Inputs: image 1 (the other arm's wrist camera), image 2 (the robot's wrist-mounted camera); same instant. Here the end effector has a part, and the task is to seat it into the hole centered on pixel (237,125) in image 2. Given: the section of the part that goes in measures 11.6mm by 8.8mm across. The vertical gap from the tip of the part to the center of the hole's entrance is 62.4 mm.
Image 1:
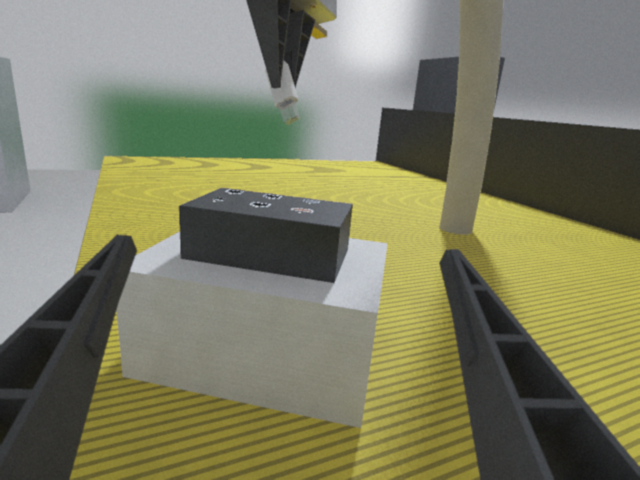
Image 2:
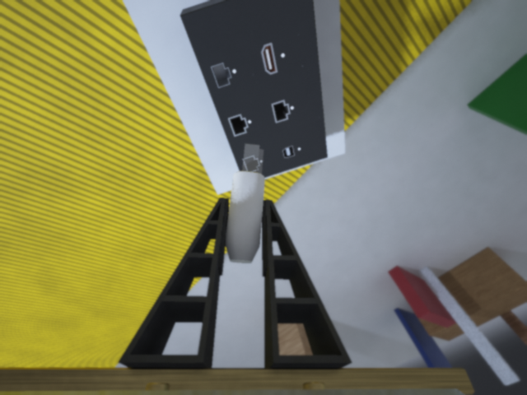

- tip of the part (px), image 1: (292, 121)
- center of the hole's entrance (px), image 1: (272, 196)
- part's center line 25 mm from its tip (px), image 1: (283, 91)
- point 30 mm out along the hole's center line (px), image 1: (274, 160)
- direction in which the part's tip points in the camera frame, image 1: [0.28, 0.95, -0.13]
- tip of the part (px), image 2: (251, 150)
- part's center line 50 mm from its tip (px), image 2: (241, 258)
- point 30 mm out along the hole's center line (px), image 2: (243, 146)
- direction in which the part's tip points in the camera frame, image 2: [0.07, -0.94, 0.35]
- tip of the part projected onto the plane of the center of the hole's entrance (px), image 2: (236, 103)
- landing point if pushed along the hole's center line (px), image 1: (287, 199)
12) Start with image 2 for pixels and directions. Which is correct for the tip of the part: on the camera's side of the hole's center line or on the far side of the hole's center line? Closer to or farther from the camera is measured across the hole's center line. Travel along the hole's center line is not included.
camera's side
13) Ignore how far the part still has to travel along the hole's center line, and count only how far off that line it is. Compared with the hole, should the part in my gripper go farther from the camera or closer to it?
It should go farther from the camera.
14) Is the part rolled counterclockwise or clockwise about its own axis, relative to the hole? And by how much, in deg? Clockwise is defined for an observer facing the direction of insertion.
clockwise, 18°
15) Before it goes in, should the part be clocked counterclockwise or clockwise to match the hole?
counterclockwise
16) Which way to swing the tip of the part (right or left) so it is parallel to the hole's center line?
left
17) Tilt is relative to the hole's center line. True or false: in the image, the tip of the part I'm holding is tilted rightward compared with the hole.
True
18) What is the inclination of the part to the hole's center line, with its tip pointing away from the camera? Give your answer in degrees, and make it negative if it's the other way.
-27
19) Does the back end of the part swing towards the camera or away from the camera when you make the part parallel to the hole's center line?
towards
